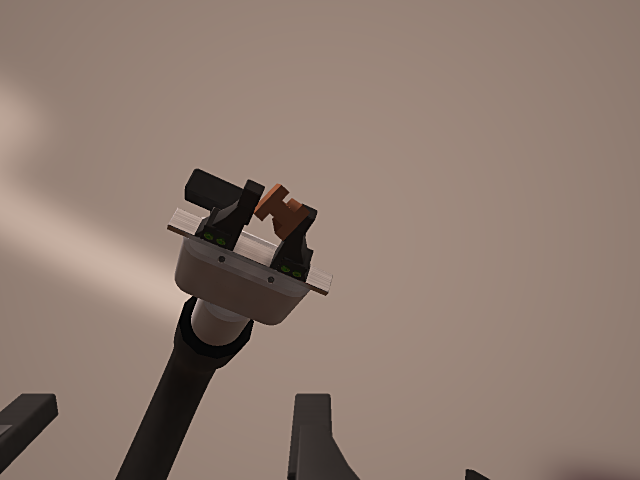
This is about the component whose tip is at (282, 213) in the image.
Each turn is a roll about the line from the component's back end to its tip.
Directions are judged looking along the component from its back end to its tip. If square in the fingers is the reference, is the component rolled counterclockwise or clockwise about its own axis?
counterclockwise
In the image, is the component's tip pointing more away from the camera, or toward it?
toward
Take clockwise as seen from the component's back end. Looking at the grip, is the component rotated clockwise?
no
